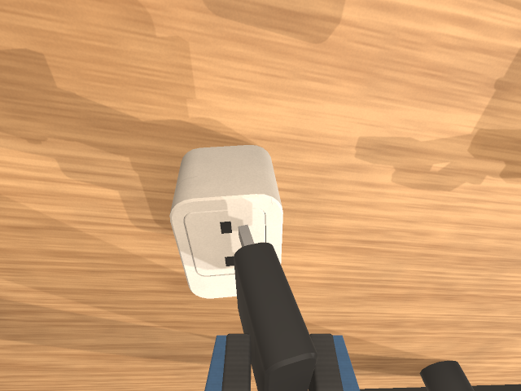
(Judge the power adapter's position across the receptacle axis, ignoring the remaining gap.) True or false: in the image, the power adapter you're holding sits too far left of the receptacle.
False

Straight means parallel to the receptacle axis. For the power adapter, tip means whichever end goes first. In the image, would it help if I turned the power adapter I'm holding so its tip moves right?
Yes
